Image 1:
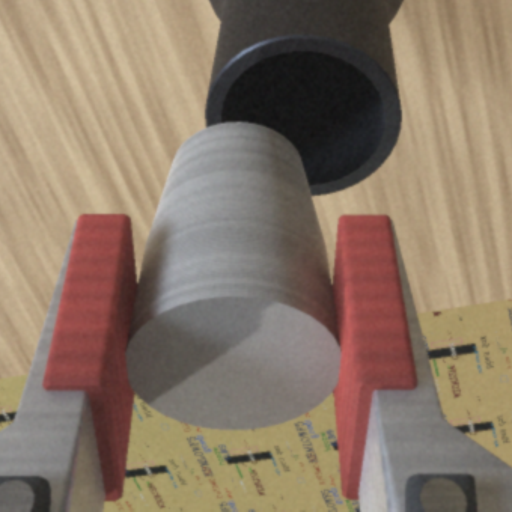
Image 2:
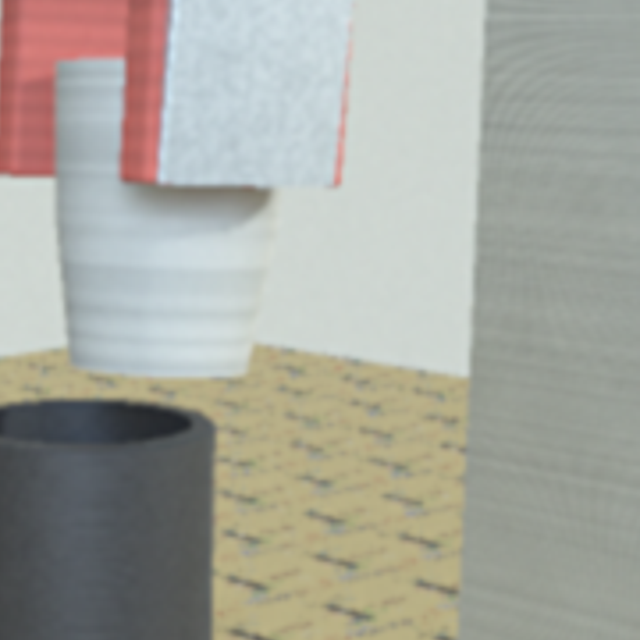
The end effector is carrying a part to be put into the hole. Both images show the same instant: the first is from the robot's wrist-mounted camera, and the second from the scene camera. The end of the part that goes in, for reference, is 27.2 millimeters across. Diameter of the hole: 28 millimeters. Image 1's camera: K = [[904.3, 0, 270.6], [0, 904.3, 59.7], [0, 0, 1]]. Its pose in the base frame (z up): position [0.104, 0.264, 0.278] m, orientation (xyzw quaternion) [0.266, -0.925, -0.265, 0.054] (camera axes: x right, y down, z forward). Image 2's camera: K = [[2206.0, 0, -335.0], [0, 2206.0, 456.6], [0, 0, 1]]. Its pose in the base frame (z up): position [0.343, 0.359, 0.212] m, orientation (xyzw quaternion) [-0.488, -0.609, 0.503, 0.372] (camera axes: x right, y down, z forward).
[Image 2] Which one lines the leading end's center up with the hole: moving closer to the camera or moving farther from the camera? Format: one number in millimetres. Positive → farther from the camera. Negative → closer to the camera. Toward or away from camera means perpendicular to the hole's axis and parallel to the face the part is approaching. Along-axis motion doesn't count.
7.1
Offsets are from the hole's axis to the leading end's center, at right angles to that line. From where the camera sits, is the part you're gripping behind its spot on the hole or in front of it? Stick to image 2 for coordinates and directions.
In front
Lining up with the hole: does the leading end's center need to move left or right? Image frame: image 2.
left
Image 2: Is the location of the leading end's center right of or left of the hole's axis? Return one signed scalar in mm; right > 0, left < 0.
9.2
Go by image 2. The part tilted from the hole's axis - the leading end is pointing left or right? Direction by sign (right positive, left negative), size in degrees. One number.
-3
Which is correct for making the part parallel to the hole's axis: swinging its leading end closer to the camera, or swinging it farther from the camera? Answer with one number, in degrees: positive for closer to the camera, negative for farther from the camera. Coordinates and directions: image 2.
-5
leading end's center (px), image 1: (237,172)
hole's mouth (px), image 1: (302,121)
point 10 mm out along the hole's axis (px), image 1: (302,157)
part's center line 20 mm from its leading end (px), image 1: (235,265)
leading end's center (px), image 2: (157,368)
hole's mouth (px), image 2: (83,422)
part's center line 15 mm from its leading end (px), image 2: (163,248)
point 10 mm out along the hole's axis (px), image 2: (83,346)
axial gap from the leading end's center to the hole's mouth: 8.5 mm
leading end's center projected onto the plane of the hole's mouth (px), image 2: (156,434)
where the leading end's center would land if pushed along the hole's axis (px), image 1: (241,142)
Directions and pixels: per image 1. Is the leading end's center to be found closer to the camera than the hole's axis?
no
